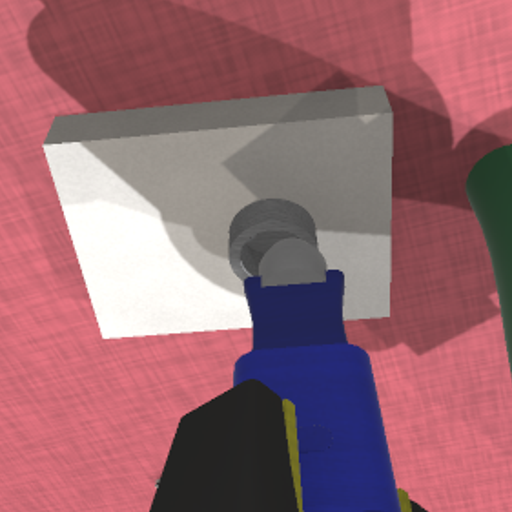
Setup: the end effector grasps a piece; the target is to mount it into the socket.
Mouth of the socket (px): (273, 256)

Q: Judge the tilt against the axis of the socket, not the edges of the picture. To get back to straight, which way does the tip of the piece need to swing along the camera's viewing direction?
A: Toward the camera

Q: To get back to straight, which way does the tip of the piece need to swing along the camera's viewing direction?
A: Toward the camera

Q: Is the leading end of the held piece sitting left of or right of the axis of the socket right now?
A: Right
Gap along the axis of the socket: 3.0 mm
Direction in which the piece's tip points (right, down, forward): [0.00, -0.51, 0.86]
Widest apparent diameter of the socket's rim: 67 px
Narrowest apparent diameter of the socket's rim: 50 px
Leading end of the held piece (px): (291, 256)
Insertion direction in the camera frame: [0.00, -0.56, 0.83]
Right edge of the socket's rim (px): (307, 254)
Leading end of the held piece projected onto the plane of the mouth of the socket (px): (290, 246)

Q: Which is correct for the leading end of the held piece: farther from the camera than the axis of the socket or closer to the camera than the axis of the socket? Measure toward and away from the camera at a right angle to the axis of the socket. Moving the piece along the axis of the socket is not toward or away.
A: Closer

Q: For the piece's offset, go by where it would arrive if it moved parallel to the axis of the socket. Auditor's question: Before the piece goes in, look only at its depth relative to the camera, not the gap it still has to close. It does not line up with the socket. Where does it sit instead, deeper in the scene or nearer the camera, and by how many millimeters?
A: Nearer the camera, 2.5 mm
